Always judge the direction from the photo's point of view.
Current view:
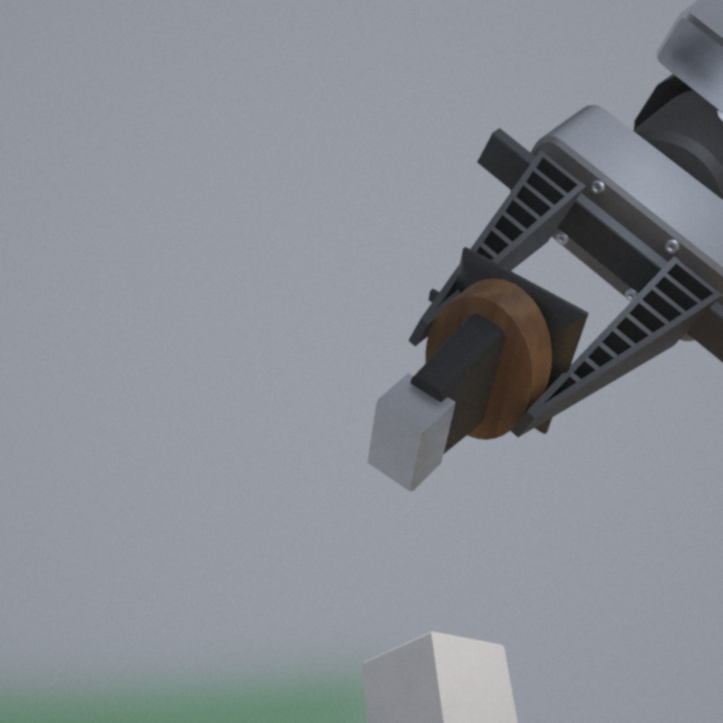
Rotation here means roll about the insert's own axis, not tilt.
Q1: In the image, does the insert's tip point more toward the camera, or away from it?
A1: Toward
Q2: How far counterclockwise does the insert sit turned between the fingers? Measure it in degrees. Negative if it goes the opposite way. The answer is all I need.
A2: 15
